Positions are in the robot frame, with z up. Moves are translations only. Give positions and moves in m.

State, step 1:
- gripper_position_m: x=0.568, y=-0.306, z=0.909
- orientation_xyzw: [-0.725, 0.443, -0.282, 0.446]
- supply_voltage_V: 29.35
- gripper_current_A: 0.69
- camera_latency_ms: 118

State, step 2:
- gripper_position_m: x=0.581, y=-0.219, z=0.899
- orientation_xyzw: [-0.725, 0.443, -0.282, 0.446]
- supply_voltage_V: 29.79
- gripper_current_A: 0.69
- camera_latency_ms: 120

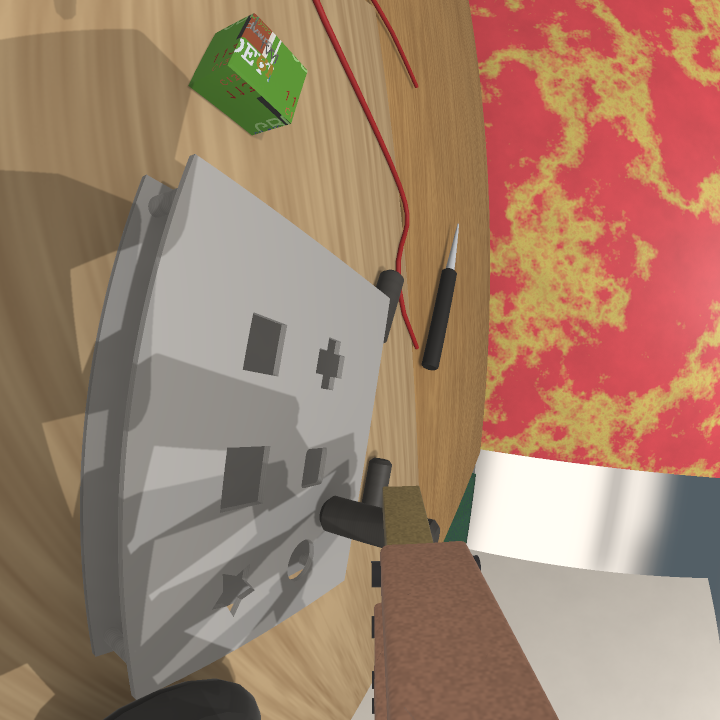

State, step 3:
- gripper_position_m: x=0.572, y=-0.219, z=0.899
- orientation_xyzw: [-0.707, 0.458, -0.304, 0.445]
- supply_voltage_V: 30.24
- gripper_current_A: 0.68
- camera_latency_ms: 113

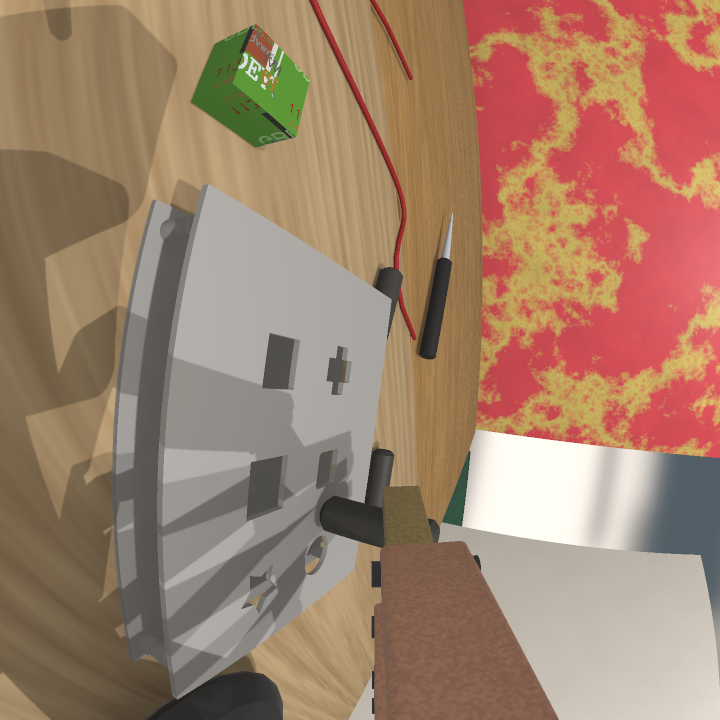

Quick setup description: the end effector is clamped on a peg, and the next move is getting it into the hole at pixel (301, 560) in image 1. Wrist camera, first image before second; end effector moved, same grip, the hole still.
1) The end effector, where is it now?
x=0.572, y=-0.219, z=0.899
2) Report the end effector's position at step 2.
x=0.581, y=-0.219, z=0.899
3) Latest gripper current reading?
0.68 A
